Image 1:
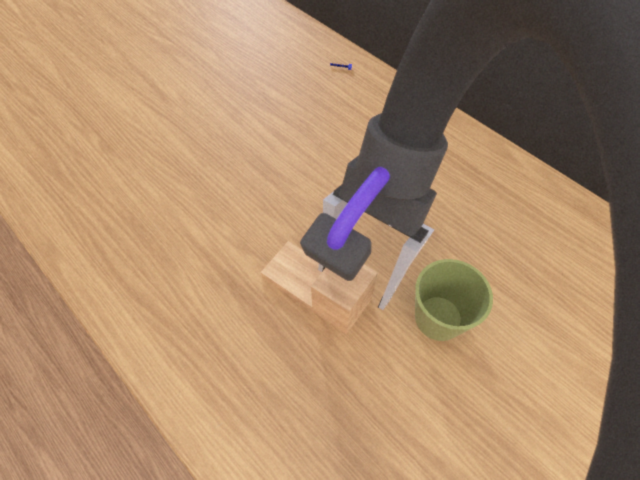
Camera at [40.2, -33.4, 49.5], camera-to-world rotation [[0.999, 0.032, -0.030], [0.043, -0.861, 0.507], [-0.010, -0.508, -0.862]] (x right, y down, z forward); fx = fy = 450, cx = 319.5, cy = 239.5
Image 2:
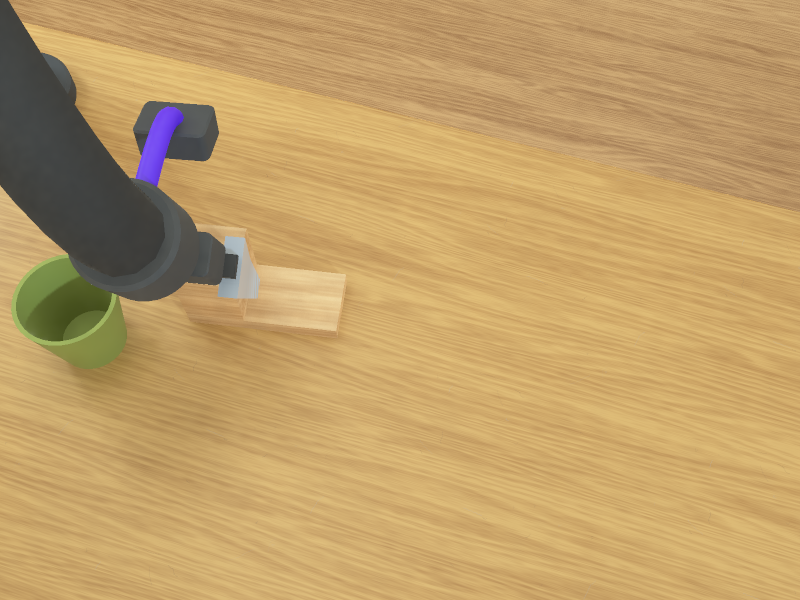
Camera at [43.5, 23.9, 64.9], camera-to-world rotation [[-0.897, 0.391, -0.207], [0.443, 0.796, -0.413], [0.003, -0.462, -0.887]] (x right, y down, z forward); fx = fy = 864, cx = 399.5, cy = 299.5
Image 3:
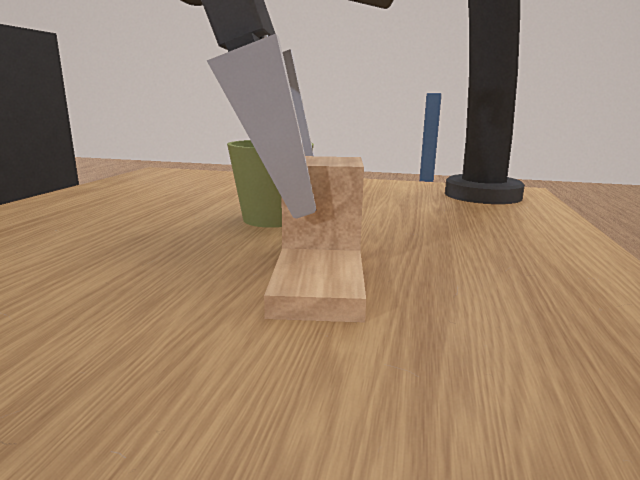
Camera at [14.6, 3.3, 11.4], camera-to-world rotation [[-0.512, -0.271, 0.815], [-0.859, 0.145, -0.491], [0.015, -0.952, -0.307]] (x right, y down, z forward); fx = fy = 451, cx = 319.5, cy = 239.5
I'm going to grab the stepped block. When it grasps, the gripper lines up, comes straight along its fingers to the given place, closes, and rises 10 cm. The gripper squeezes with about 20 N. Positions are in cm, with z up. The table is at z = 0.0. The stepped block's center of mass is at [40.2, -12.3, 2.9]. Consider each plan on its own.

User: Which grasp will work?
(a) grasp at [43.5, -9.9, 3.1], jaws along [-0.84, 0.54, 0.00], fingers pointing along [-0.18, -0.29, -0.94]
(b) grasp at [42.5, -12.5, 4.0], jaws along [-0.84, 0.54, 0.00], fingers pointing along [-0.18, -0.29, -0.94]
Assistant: (b)

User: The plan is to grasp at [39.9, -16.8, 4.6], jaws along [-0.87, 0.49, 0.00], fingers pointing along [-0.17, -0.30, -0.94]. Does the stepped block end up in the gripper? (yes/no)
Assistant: yes

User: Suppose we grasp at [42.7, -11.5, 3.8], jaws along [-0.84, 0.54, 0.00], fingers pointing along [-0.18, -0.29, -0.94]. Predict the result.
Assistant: It's held firmly, and lifts cleanly.

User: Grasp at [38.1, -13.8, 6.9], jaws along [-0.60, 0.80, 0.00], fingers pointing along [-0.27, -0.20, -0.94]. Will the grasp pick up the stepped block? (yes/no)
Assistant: no

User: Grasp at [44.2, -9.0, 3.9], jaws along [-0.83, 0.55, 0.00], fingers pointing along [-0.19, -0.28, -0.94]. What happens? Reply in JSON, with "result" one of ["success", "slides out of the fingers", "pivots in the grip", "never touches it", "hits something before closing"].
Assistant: {"result": "never touches it"}

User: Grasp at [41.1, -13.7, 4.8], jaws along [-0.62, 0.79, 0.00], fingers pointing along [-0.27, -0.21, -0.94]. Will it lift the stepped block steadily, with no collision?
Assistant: Yes

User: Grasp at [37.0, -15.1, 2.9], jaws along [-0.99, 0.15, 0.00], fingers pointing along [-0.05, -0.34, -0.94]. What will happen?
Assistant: A finger hits the stepped block on the way in.

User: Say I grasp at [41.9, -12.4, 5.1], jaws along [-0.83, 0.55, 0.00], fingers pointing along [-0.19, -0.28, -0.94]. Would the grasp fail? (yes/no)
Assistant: no

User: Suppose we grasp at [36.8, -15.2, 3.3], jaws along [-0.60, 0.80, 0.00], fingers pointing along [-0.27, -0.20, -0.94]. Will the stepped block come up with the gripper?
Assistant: No
